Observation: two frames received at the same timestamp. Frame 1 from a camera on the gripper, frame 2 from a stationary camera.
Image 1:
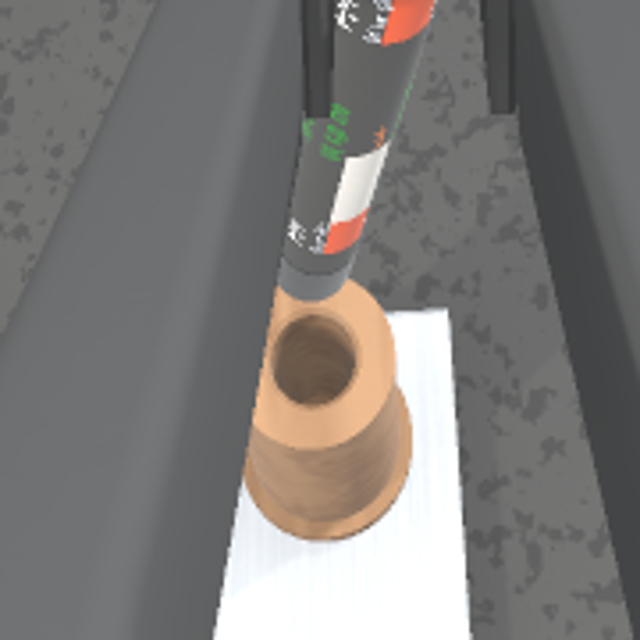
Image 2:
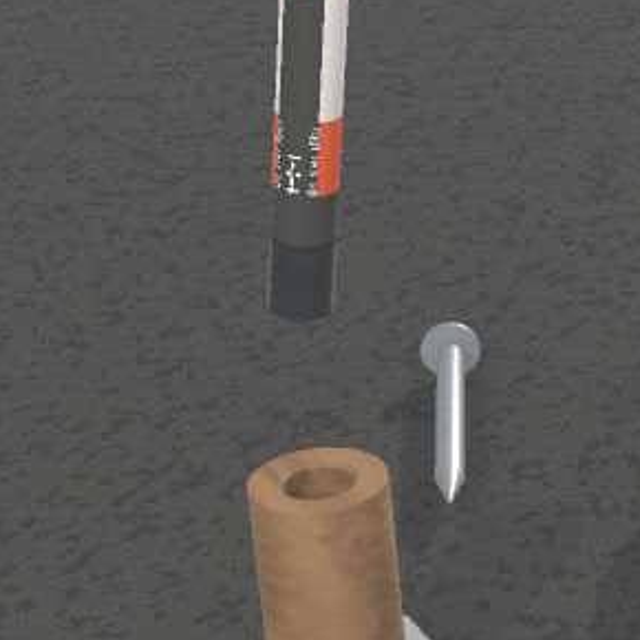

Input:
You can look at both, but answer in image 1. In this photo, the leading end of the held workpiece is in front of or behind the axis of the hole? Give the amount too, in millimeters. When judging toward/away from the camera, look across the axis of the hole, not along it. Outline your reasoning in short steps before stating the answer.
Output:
Image 1: leading end at (310, 260), hole at (312, 357)
Image 2: leading end at (299, 312), hole at (317, 480)
Let g be the gap along the axis, d the offset away from image 1's camera, and s the offset to the right in image 1
s ≈ 1.5 mm
In image 1 it looks 11.1 mm out along the axis: 0.29 g + 0.96 d - 0.01 s = 11.1
In image 2 it looks 27.0 mm out along the axis: 0.88 g + 0.42 d + 0.21 s = 27.0
Solving: g = 29.0 mm, d = 2.8 mm
Answer: 2.8 mm behind
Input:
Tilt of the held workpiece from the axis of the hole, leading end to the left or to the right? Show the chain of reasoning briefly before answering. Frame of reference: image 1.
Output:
Leading end at (310, 260)
50 mm back along its center line: (344, 131)
If it were straight, that would be at (287, 95)
The difference has a component of 50.4 px to the right
At about 9.32 px/mm, that's 50.4 / 9.32 = 5.4 mm
Its back end leans asin(5.4 / 50) = 6° that way, so its leading end points to the left
Answer: Left
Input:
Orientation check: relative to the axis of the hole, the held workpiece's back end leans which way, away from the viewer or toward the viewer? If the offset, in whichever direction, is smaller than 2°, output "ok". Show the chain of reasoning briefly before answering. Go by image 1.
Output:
Leading end at (310, 260)
50 mm back along its center line: (344, 131)
If it were straight, that would be at (287, 95)
The difference has a component of 43.2 px toward the viewer
At about 9.07 px/mm, that's 43.2 / 9.07 = 4.8 mm
Its back end leans asin(4.8 / 50) = 6° that way, so its leading end points away from the viewer
Answer: Toward
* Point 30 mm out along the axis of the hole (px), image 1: (301, 282)
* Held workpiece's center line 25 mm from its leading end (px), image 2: (306, 169)
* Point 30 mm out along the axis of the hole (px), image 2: (299, 314)
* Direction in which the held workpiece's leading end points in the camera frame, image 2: [-0.13, 0.89, 0.43]
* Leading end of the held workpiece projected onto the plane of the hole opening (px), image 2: (317, 471)
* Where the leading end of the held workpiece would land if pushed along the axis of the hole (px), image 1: (320, 334)
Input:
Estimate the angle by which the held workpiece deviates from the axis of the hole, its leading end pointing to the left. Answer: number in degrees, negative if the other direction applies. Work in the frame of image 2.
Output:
8
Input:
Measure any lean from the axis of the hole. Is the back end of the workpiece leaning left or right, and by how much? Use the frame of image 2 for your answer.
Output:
Right, 8°
